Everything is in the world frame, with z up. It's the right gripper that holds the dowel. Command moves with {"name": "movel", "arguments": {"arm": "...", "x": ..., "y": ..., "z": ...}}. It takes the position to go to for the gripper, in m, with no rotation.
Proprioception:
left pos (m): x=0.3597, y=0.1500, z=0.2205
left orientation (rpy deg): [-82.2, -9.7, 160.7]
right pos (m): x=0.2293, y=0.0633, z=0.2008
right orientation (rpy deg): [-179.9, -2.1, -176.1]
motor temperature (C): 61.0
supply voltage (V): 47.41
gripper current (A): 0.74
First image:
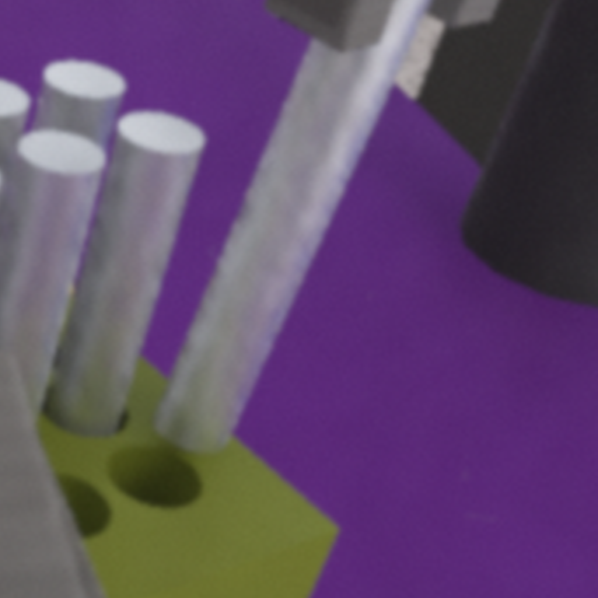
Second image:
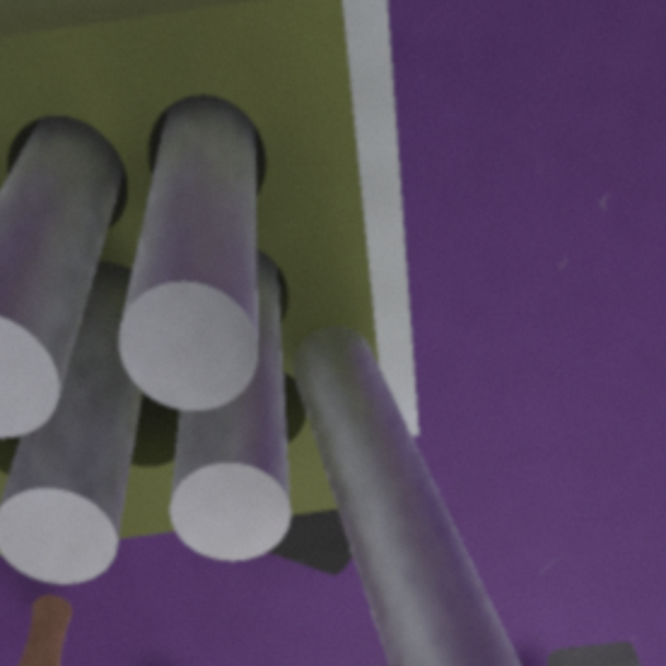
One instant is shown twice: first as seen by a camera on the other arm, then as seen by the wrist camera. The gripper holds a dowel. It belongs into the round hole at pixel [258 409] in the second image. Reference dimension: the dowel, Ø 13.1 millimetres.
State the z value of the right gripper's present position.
0.2008

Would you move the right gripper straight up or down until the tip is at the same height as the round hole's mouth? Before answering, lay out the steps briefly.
Now at x=0.2293, y=0.0633, z=0.2008
Move by x=0.0000, y=0.0000, z=-0.0009
x: 0.2293 + 0.0000 = 0.2293
y: 0.0633 + 0.0000 = 0.0633
z: 0.2008 - 0.0009 = 0.1999
Answer: {"name": "movel", "arguments": {"arm": "right", "x": 0.2293, "y": 0.0633, "z": 0.1999}}

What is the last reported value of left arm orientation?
[-82.2, -9.7, 160.7]
